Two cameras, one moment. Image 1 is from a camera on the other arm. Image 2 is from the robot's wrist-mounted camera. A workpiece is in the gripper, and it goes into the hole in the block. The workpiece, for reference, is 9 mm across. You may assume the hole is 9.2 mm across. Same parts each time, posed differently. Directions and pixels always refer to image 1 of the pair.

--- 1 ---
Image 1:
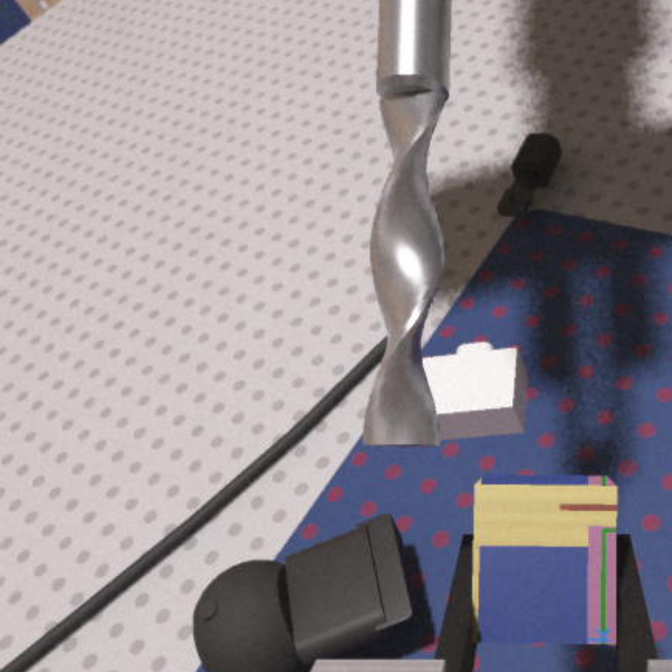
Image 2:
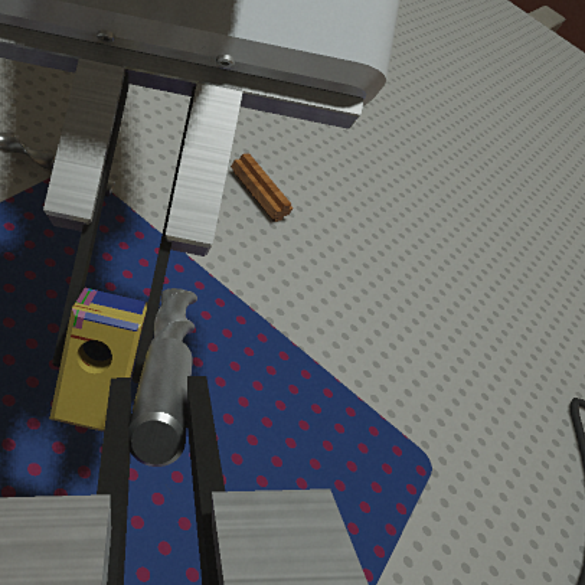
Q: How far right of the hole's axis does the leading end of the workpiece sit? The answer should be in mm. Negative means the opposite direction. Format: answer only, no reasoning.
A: -20
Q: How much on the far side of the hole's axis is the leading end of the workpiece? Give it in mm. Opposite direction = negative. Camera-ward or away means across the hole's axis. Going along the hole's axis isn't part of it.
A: -20
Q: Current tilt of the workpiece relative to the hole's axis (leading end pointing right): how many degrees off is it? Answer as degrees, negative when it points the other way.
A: 0.0
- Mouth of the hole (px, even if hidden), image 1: [553, 477]

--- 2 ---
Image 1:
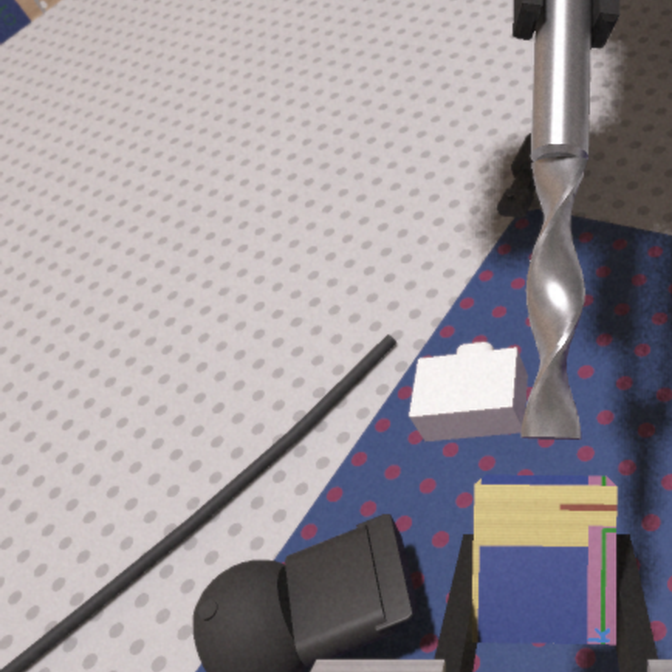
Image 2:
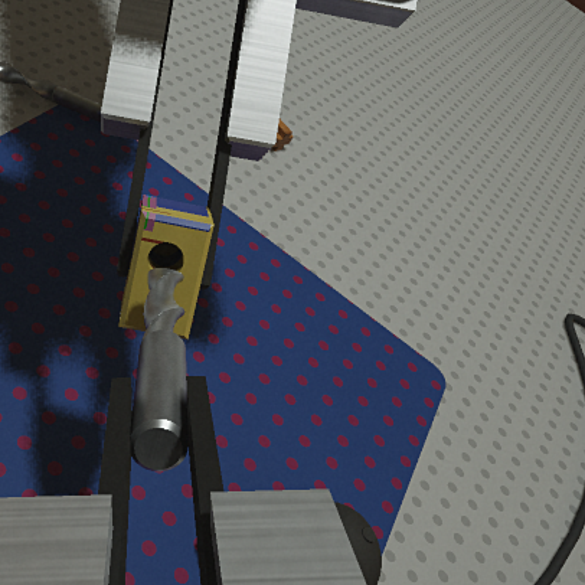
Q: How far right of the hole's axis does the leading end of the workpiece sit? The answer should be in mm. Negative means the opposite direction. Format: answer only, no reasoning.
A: 0
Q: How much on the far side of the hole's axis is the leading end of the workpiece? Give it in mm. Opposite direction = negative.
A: 2
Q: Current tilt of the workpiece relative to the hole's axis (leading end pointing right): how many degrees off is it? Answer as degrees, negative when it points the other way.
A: -1.0
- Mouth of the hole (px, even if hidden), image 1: [553, 477]

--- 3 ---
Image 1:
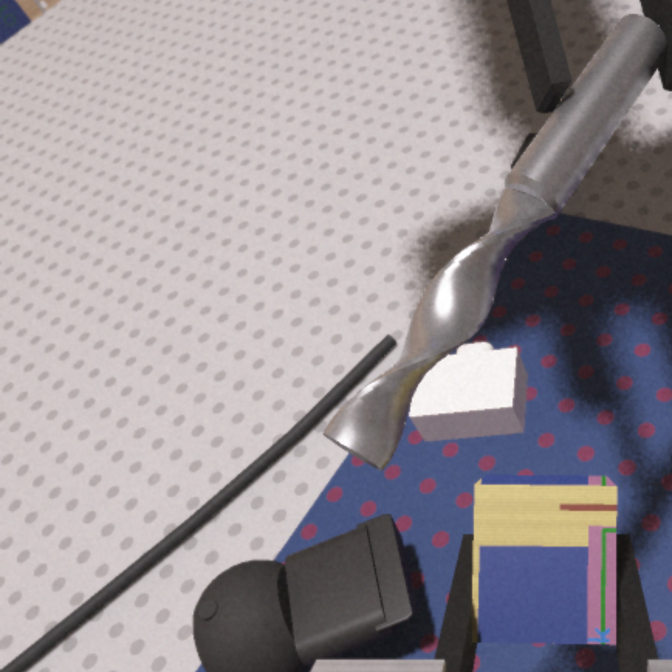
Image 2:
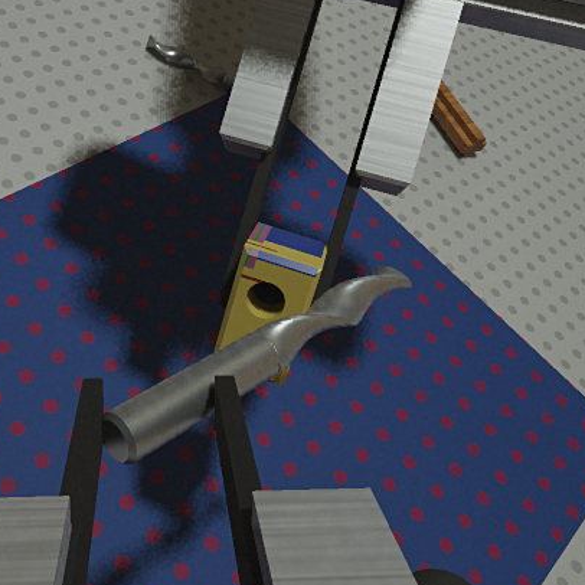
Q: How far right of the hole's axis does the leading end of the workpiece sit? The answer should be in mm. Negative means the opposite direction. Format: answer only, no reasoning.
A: -27
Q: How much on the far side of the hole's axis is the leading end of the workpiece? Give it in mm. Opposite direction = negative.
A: -12
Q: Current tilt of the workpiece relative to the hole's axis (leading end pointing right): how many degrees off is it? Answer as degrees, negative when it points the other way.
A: -31.0
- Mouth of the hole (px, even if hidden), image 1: [553, 477]

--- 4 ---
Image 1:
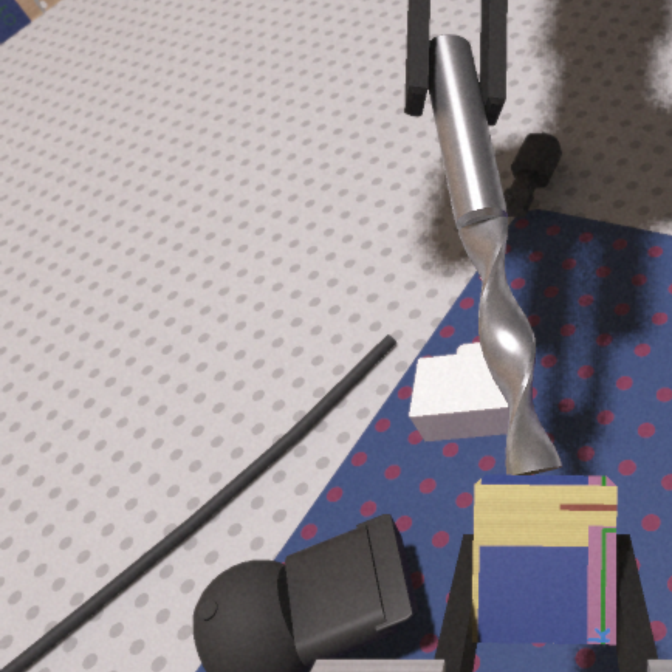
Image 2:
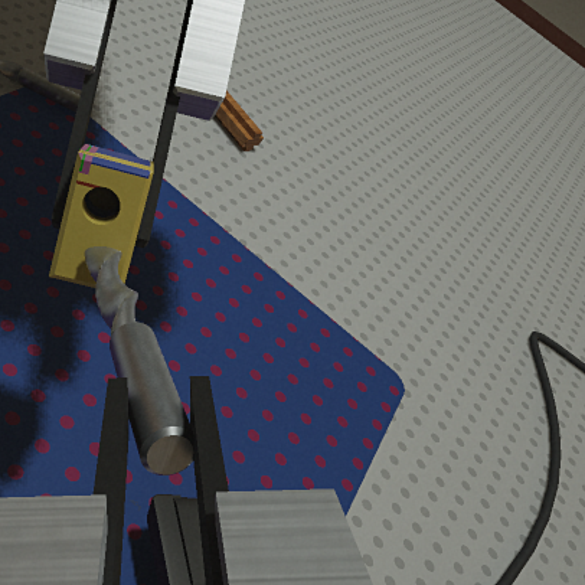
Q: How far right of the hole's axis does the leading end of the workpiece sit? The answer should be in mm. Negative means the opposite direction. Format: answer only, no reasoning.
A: -3
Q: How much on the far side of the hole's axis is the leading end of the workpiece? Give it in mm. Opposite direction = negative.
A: 11
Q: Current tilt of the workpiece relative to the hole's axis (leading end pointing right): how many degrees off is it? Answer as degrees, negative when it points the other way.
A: 12.7
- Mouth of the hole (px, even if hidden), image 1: [553, 477]

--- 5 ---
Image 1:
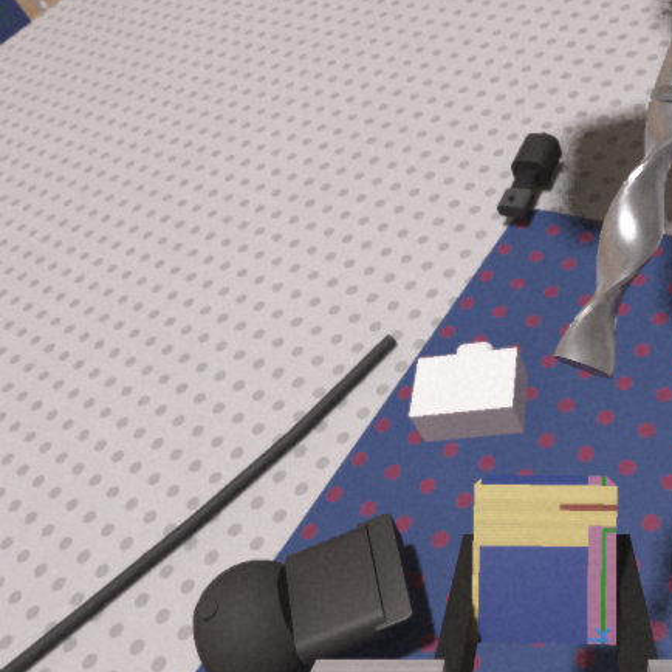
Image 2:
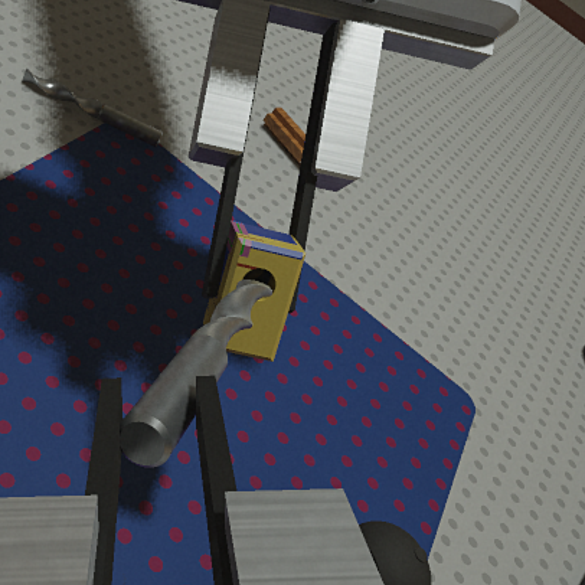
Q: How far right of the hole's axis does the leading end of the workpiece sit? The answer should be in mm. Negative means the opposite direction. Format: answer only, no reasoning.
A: 4
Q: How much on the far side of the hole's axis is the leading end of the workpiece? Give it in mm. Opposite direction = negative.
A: -3
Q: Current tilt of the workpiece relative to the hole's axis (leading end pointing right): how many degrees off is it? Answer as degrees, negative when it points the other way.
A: -19.1
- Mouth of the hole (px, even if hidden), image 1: [553, 477]

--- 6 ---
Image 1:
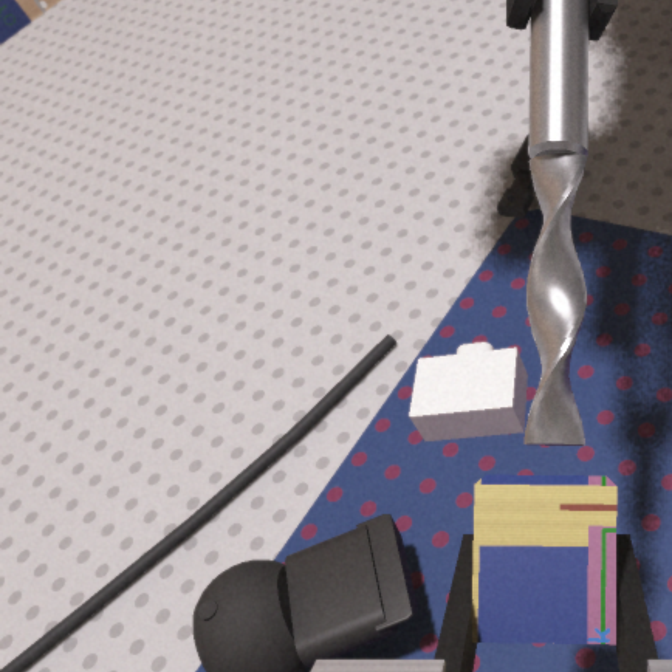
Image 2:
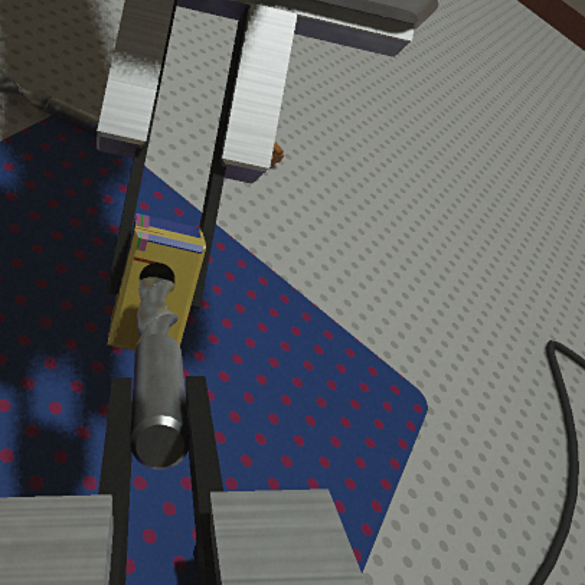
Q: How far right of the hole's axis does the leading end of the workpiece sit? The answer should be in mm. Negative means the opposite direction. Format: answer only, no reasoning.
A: 0
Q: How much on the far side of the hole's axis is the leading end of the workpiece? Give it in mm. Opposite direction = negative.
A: 0
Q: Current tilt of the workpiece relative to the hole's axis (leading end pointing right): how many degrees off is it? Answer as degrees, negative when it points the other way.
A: 0.0
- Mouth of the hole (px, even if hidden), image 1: [553, 477]
